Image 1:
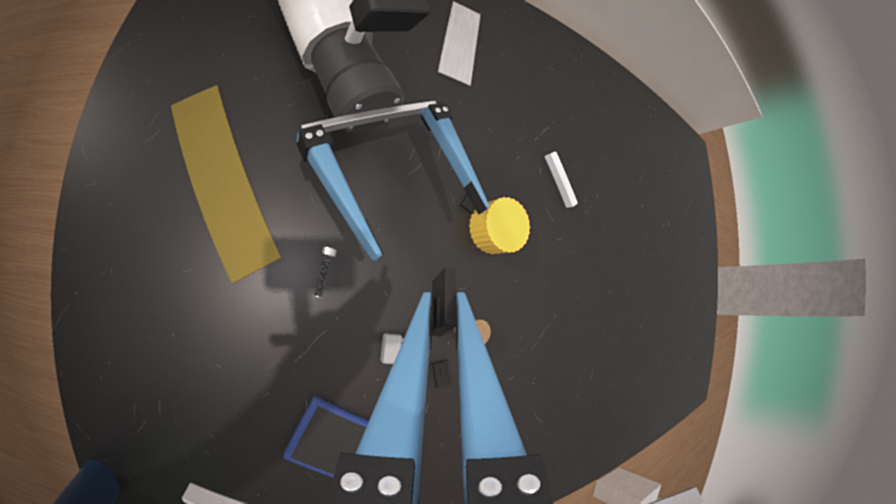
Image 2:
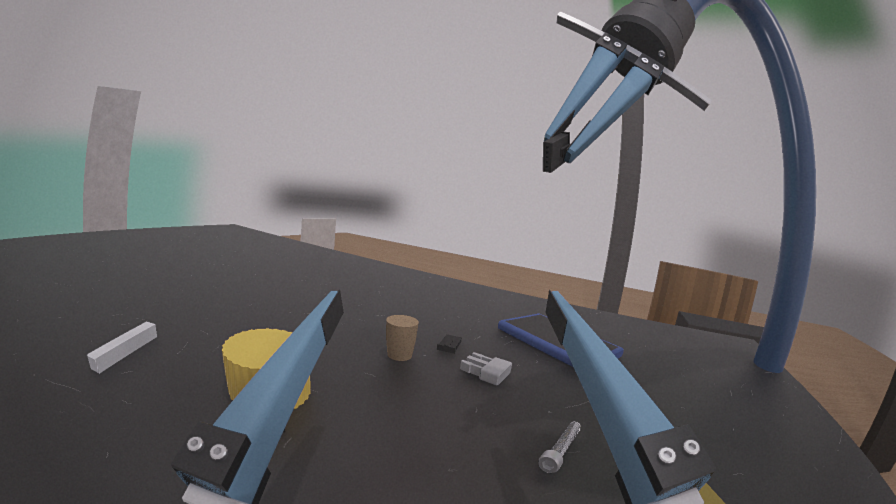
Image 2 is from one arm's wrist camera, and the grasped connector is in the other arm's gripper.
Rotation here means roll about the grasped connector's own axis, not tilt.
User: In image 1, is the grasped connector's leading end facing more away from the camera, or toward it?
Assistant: Away
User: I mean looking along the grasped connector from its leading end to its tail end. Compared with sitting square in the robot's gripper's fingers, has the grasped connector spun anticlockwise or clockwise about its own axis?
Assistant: Anticlockwise
